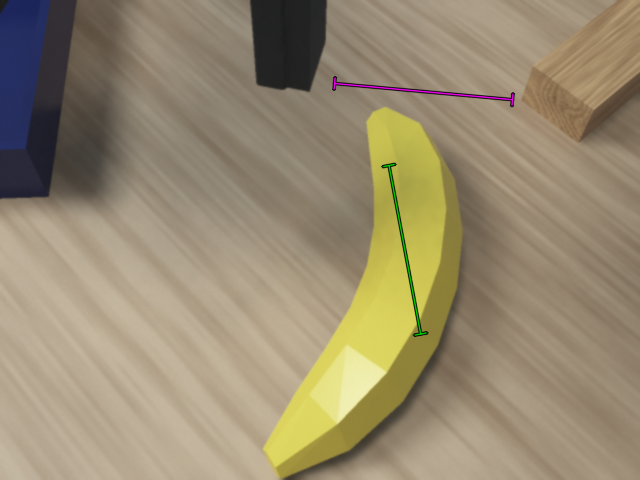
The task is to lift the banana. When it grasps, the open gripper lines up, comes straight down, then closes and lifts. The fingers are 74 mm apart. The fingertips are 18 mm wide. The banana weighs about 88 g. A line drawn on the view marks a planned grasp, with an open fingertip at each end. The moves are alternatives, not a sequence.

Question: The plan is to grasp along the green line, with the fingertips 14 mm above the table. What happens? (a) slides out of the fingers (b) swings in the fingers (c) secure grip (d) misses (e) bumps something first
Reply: e

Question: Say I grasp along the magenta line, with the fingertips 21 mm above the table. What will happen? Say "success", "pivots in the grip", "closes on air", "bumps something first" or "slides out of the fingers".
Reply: closes on air
